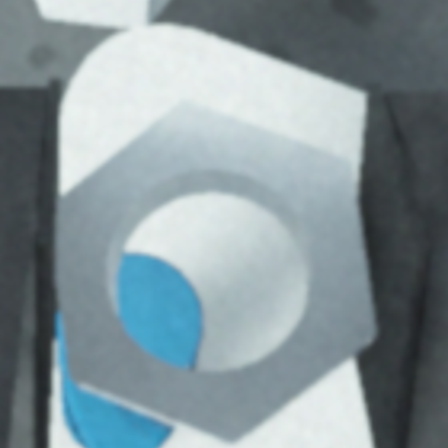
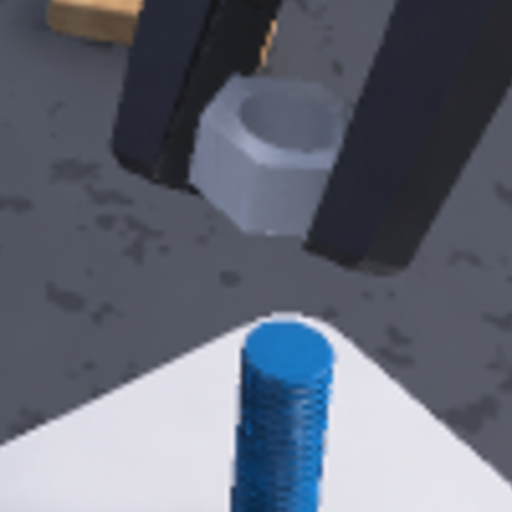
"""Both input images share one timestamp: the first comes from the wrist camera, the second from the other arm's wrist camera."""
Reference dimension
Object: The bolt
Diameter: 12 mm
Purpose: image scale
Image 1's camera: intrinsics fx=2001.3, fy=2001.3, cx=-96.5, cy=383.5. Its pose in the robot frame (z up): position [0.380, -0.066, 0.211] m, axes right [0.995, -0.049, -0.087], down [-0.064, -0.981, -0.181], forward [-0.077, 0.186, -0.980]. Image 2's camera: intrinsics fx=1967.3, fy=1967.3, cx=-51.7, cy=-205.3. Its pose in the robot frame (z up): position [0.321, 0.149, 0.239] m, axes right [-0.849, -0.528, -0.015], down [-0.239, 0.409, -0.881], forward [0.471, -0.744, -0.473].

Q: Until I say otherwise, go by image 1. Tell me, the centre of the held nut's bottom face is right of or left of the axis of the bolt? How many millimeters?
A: right, 4.8 mm
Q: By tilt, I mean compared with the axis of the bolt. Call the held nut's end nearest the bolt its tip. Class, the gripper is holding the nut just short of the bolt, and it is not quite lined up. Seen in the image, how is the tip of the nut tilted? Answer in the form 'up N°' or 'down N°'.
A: up 7°
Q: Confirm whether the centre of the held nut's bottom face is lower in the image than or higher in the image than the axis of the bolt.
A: lower
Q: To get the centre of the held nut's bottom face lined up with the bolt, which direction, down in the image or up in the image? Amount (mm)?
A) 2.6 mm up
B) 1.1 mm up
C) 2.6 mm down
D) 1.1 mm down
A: A
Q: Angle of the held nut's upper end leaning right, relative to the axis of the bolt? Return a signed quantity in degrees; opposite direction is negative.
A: -4
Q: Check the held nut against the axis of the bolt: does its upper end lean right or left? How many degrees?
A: left, 4°
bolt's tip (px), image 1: x=130, y=320
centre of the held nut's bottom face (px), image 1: x=210, y=287
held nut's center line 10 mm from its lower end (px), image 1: x=208, y=270
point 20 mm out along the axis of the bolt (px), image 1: x=137, y=259
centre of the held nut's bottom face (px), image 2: x=274, y=189
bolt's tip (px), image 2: x=288, y=349
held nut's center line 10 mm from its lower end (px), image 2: x=289, y=123
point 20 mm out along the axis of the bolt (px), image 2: x=298, y=228
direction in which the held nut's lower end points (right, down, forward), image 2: [-0.12, 0.90, 0.42]
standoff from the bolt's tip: 22.2 mm
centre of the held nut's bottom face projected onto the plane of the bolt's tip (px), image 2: x=263, y=322
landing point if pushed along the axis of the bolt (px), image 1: x=192, y=351
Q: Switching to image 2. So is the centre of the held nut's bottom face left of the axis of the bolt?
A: yes
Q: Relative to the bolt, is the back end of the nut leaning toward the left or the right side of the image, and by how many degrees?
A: Toward the right side, 7 degrees
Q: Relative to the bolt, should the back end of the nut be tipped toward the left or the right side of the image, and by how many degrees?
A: Toward the left side, 7 degrees
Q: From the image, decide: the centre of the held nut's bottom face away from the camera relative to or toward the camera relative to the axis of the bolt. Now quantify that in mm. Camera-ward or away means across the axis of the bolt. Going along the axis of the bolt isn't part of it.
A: away, 4.3 mm
